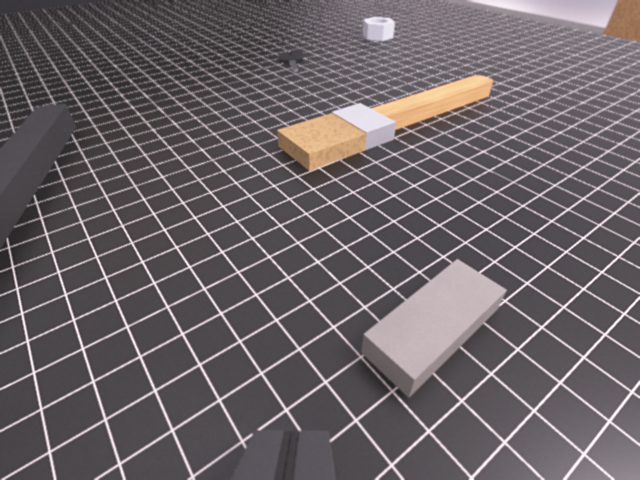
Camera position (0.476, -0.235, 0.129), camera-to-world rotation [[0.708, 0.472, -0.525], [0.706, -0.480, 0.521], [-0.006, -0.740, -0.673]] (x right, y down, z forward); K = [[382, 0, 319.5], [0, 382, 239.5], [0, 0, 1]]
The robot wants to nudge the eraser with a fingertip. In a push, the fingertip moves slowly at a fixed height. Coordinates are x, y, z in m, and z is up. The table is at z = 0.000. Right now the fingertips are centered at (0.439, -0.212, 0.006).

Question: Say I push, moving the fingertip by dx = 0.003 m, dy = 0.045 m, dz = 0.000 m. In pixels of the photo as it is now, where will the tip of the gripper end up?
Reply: (391, 361)

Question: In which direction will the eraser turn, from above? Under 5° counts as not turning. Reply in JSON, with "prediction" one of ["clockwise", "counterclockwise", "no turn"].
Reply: {"prediction": "no turn"}

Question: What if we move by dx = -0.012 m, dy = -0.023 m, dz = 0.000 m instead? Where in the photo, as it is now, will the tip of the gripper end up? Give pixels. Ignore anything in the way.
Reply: (203, 477)

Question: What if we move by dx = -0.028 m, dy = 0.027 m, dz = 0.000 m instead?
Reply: (294, 337)
